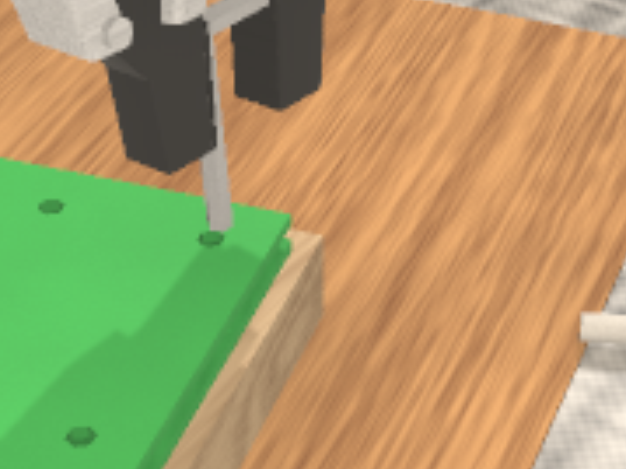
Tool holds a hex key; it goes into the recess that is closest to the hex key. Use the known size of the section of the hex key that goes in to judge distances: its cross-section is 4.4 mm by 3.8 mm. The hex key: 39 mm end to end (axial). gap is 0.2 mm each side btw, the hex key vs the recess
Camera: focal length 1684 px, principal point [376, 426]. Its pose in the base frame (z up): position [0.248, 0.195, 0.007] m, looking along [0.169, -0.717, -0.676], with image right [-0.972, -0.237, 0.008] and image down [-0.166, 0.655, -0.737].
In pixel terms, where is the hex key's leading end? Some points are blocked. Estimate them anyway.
[220, 225]

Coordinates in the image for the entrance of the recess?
[211, 238]

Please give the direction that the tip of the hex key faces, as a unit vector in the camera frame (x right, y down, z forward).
[0.03, 0.72, 0.69]

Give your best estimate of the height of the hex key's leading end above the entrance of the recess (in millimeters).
2.9 mm

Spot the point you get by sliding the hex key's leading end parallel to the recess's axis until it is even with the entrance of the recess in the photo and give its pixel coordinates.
[221, 239]

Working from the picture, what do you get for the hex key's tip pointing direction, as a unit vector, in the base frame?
[-0.03, -0.03, -1.00]

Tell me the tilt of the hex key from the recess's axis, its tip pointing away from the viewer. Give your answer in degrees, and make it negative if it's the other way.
1.2

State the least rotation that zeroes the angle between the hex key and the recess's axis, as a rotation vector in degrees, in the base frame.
[2, -2, 0]

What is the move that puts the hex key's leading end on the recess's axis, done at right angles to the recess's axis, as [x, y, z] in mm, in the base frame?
[1.8, 0.1, 0.0]
